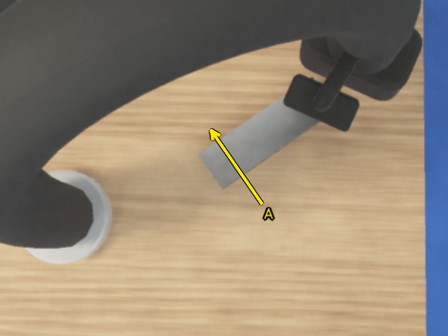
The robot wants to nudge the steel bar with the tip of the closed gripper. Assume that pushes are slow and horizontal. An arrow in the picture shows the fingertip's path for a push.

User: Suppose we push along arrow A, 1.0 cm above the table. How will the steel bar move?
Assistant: It slides, and turns clockwise by about 40° (seen from above).
